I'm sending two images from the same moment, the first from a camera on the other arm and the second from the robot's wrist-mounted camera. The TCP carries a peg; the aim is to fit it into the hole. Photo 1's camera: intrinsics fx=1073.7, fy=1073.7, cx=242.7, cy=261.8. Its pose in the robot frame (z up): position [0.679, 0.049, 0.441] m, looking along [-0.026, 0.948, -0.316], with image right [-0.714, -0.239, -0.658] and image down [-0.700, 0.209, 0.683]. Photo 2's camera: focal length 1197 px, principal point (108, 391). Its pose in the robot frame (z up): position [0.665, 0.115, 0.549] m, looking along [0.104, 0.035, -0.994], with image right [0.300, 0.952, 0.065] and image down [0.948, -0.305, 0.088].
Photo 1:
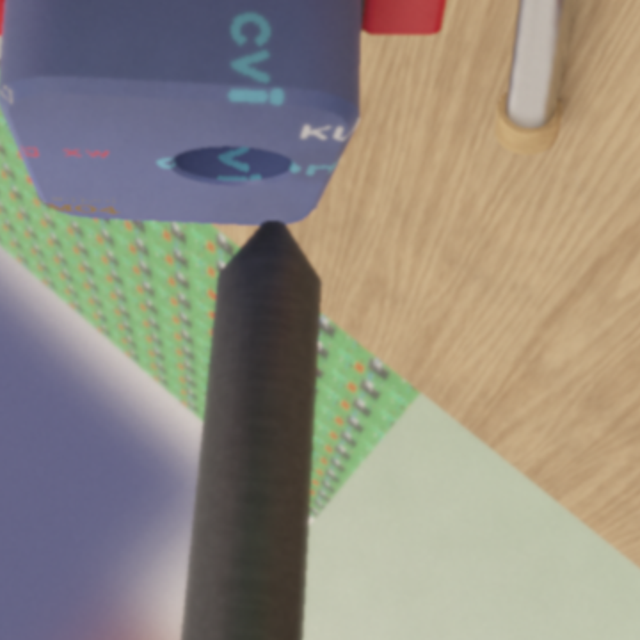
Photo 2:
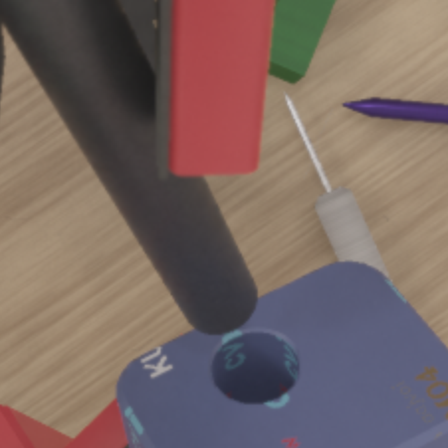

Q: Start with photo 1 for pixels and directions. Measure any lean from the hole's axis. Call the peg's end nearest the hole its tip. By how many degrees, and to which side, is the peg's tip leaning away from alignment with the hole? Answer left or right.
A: 3.0 degrees, right
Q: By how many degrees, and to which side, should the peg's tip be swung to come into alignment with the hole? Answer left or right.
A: 3.0 degrees, left
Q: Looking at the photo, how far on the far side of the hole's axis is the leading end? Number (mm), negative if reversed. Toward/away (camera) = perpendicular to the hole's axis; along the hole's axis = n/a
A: -0.6
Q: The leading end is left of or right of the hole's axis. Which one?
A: right
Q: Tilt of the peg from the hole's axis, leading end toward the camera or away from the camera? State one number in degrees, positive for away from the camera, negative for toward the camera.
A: 14.2
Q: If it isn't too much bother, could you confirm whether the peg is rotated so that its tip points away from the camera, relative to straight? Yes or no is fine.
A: Yes
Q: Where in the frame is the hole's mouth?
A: (233, 167)
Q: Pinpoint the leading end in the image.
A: (273, 226)
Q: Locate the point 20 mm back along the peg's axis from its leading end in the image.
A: (256, 447)
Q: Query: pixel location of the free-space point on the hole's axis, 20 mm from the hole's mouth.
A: (225, 391)
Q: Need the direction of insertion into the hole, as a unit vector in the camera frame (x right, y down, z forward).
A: [0.03, -0.97, 0.22]
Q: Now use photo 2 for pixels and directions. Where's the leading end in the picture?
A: (231, 320)
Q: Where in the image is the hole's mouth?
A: (254, 365)
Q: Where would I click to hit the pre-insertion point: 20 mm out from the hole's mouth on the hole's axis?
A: (245, 259)
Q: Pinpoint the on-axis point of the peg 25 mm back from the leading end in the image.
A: (172, 213)
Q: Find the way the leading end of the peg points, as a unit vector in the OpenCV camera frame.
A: [0.33, 0.38, 0.86]
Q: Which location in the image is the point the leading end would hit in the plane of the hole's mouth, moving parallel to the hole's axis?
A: (233, 347)
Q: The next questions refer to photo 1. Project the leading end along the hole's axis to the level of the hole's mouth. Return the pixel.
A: (275, 166)
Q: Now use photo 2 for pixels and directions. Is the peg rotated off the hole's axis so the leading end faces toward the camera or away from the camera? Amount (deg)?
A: away, 9.6 degrees
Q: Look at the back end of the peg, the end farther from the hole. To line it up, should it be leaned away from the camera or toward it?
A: Away
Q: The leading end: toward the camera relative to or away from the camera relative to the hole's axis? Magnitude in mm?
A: away, 3.0 mm
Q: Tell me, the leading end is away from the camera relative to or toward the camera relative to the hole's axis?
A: away
